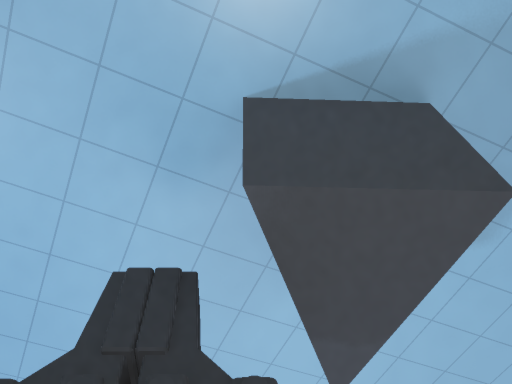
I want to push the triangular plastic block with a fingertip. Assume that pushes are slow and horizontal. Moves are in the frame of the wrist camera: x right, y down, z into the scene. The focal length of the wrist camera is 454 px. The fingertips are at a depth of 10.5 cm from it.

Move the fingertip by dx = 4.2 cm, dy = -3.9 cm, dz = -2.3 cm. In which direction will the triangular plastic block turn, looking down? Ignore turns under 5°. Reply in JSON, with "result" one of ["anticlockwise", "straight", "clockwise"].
{"result": "clockwise"}
